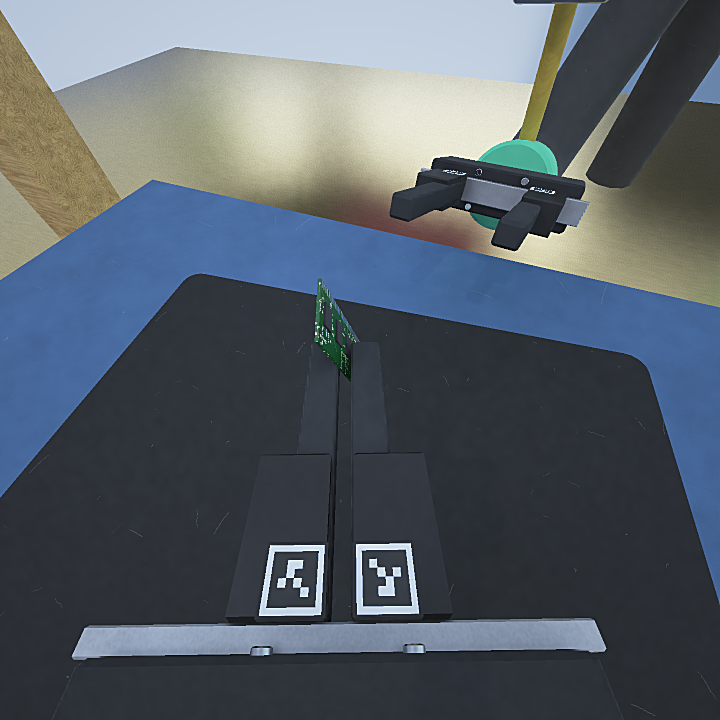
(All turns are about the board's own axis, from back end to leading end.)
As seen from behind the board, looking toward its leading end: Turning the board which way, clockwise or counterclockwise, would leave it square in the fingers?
Clockwise
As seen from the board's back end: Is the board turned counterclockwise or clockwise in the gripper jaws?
Counterclockwise
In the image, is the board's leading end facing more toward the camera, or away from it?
Away
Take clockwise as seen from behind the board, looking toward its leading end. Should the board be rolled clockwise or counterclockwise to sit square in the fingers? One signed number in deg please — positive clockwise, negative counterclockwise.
17
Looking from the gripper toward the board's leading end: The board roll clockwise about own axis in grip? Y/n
No
